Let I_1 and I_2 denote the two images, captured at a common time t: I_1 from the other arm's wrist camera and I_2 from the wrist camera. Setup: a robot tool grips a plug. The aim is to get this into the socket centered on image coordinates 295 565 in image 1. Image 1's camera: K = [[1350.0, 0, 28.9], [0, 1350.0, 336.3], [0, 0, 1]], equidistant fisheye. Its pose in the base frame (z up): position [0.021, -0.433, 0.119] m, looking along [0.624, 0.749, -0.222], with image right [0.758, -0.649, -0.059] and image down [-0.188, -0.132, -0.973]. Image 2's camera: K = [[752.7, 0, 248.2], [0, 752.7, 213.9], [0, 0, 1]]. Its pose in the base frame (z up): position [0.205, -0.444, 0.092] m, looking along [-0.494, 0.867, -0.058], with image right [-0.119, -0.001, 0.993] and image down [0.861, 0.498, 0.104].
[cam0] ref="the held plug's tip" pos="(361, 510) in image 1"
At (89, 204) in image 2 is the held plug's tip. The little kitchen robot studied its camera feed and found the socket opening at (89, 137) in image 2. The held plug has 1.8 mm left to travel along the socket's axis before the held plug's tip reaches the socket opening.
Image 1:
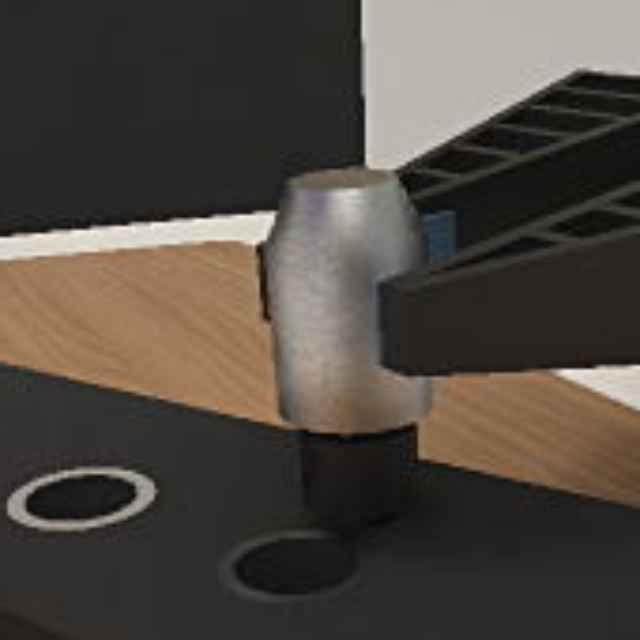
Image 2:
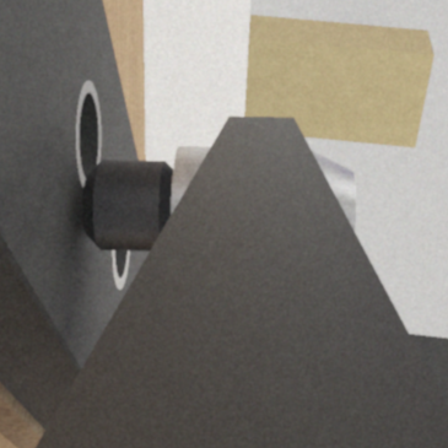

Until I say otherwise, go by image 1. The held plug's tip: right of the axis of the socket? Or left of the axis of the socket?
right
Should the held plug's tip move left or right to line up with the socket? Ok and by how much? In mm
left, 8.2 mm
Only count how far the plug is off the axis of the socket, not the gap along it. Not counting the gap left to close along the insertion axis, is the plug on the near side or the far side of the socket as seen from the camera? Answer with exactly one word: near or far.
far
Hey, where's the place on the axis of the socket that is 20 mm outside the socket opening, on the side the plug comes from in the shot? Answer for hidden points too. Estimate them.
(285, 404)
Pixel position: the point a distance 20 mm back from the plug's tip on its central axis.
(353, 356)
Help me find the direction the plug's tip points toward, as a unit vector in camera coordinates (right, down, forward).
[0.13, 0.95, 0.28]
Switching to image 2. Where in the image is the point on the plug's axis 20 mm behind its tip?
(216, 207)
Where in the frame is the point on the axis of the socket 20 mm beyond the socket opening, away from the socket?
(209, 139)
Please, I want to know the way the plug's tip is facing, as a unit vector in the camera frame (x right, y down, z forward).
[-1.00, -0.02, 0.01]
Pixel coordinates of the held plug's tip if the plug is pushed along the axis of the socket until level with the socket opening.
(78, 204)
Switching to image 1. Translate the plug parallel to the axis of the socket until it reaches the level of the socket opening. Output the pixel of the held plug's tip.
(361, 523)
